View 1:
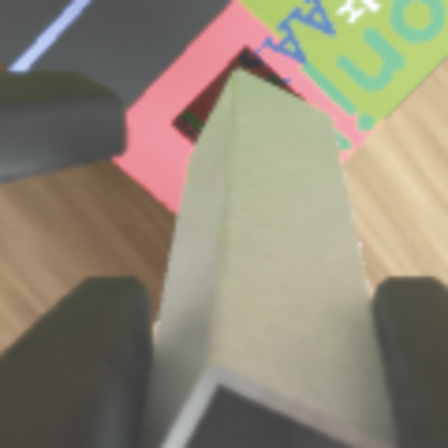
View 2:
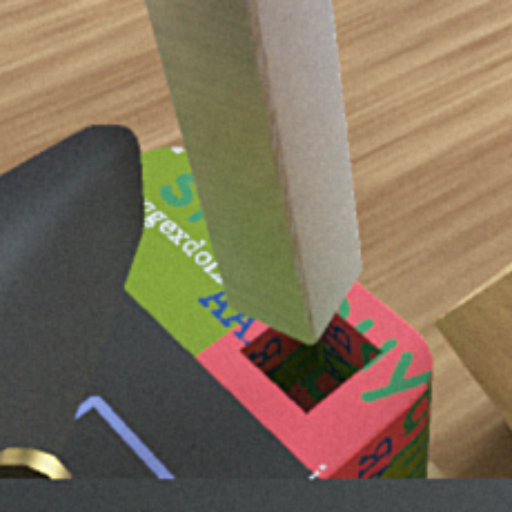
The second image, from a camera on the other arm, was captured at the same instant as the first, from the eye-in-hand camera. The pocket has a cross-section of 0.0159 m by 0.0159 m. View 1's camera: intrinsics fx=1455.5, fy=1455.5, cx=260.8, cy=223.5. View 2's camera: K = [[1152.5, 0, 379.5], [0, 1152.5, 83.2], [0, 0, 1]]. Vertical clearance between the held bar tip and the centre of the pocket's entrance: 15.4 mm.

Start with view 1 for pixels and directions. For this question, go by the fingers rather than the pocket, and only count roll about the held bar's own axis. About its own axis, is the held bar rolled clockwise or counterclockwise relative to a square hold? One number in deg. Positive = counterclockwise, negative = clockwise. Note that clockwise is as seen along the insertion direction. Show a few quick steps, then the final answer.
Across its tip, its midline runs from (210, 116) to (310, 165)
Square in the fingers, that would run from (204, 141) to (316, 141)
So it's rolled about 27° clockwise
Answer: -27

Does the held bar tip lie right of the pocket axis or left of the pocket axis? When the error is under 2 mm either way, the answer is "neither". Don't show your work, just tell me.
neither

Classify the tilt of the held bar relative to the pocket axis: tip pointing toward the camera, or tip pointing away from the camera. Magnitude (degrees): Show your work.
If it were straight, the held bar would be seen about 18° from end-on
It's seen about 14° from end-on
Its back end leans 18 - 14 = 4° toward the camera, so its tip points away from the camera
Answer: away, 4°

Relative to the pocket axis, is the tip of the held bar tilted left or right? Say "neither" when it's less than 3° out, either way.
right

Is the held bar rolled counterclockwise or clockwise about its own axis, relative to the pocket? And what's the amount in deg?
counterclockwise, 17°

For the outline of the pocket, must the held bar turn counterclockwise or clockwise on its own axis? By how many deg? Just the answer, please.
clockwise, 17°

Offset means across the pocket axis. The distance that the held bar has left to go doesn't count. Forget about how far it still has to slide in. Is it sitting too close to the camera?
Yes

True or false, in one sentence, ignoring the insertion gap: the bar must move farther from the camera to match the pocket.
True, it must move farther from the camera.
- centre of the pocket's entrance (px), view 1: (247, 121)
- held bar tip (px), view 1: (260, 141)
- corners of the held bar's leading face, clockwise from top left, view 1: (235, 66), (336, 117), (284, 213), (185, 164)
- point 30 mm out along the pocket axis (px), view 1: (269, 188)
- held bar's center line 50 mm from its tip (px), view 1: (260, 261)
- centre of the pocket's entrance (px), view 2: (310, 351)
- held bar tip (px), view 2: (295, 285)
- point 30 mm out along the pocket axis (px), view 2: (302, 220)
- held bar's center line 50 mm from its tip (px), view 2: (249, 43)
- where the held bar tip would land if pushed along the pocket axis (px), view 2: (300, 348)
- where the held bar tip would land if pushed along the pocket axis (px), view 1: (250, 109)
